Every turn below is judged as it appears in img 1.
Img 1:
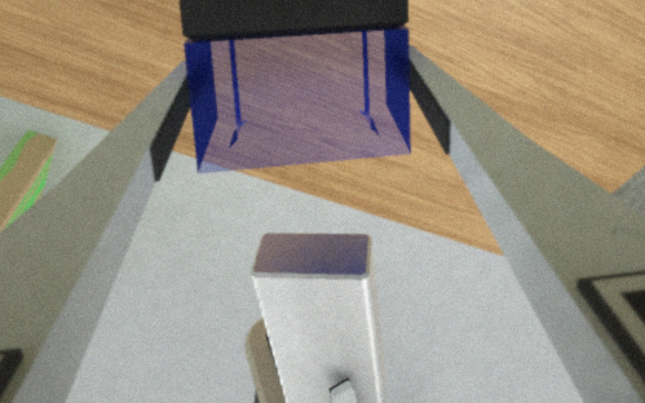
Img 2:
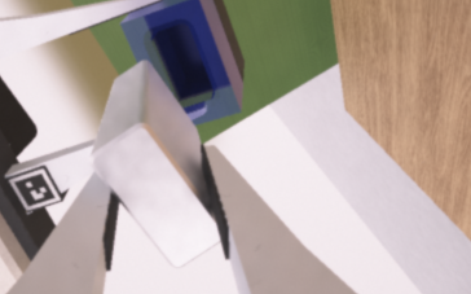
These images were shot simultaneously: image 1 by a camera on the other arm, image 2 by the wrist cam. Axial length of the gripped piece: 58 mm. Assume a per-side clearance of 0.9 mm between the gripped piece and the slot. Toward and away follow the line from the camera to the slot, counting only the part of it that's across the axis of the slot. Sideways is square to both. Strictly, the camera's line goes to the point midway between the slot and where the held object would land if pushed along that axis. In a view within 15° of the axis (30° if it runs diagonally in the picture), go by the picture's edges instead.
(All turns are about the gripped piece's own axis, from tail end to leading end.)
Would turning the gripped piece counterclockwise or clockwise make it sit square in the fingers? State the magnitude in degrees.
counterclockwise, 31.2 deg
